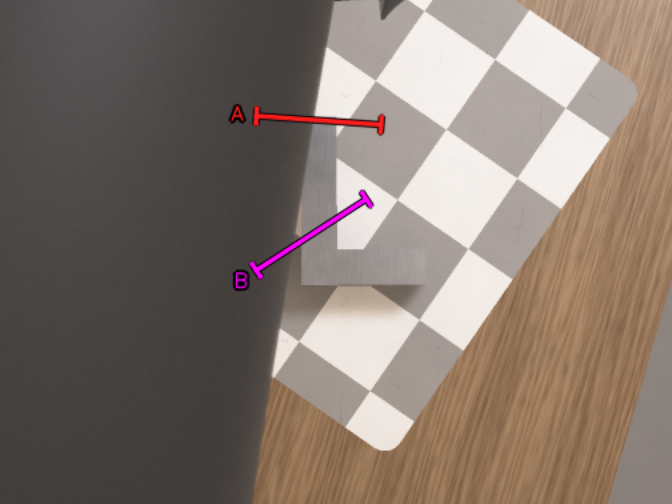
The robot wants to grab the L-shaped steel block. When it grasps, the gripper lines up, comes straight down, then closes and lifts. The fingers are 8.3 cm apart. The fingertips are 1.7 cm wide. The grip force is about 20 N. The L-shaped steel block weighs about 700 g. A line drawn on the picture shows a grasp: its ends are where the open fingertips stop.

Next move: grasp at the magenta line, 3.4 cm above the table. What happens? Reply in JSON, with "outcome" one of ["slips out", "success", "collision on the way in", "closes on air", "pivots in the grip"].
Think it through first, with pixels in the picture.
Open fingertips: [256, 270] and [366, 199]
Way in: clear.
Between the pads: nothing. They close 1.1 cm short of it.
Answer: {"outcome": "closes on air"}
